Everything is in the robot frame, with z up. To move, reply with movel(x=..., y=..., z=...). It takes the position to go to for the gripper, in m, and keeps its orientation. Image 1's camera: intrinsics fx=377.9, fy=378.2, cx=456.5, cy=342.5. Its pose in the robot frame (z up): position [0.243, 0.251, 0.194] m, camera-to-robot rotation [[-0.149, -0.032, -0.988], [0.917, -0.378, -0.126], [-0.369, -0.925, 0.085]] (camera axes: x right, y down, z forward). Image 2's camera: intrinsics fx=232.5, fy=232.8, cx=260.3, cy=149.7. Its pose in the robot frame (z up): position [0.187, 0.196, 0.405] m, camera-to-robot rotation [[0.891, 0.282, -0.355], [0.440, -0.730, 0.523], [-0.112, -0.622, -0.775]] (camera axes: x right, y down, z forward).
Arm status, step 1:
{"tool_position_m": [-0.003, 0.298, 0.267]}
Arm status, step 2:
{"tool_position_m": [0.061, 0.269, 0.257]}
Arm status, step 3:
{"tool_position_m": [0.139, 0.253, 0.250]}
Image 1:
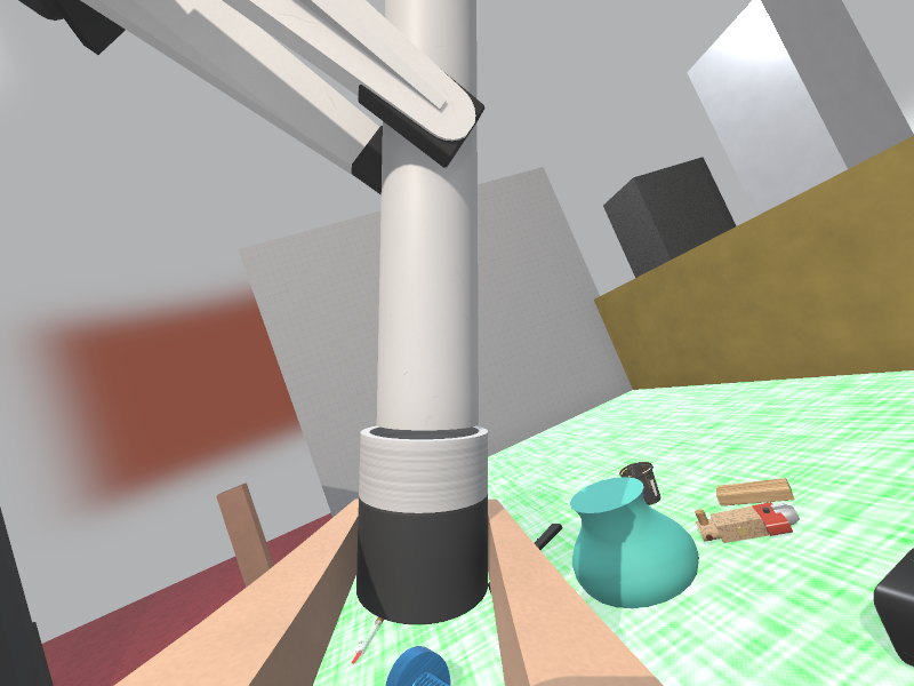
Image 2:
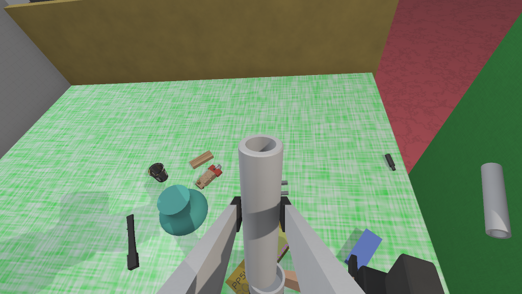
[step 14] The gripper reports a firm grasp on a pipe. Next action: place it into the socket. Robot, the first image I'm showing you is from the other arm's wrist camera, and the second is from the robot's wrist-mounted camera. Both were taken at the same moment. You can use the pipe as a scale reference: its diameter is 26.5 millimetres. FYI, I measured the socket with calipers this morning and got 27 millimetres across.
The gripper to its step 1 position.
movel(x=-0.003, y=0.298, z=0.267)
